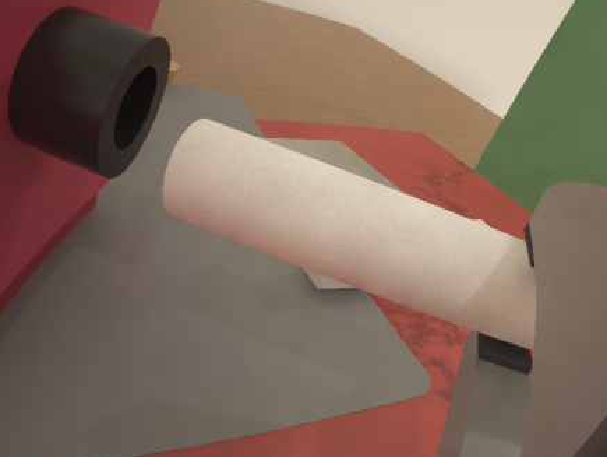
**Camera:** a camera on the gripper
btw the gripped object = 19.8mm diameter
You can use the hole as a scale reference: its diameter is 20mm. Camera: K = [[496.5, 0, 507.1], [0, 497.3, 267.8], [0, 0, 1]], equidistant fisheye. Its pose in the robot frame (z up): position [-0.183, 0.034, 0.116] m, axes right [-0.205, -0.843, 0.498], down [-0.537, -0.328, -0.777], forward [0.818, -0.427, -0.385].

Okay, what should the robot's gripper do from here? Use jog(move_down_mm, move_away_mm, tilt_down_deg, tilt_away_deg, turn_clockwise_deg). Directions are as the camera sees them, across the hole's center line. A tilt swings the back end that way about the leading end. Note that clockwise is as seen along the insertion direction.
jog(-7.3, 14.4, 0, 11, 0)
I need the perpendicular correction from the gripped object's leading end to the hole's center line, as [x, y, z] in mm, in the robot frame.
[16.1, 0.0, 0.4]
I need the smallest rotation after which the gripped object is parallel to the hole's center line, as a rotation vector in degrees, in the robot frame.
[5, 0, 10]
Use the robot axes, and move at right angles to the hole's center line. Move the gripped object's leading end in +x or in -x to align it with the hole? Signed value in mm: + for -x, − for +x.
-16.1
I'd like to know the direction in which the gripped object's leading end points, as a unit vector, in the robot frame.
[0.18, 0.98, -0.09]
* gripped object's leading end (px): [189, 166]
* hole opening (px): [135, 108]
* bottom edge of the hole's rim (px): [119, 149]
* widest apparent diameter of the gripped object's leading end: 102 px
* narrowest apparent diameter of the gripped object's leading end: 39 px
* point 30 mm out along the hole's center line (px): [248, 151]
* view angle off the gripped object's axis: 65 deg
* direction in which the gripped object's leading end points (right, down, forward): [-0.91, -0.35, -0.24]
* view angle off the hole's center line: 69 deg
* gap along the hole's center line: 21.6 mm
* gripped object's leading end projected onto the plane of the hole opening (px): [101, 132]
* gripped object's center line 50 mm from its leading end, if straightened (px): [414, 253]
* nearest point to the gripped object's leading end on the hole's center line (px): [215, 138]
